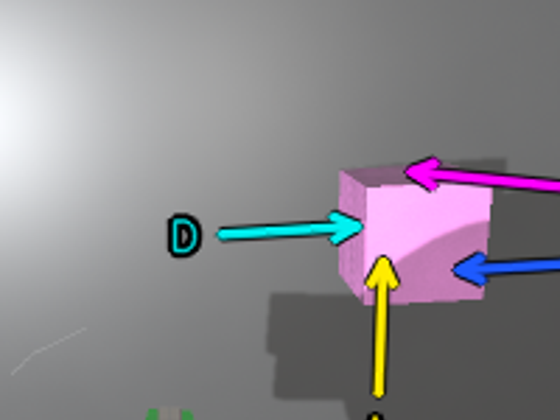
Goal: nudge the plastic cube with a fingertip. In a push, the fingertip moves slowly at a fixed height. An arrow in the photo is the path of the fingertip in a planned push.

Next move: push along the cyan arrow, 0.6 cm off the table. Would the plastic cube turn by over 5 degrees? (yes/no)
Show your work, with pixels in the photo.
The push goes from [221, 234] to [356, 226].
In the photo, it goes mostly right.
The center of mass is at [407, 231]. Projected to the push's height, it's at [396, 222].
The push's line passes through the center of mass.
Pushing right, through the center of mass, slides it with almost no turn.
Answer: no
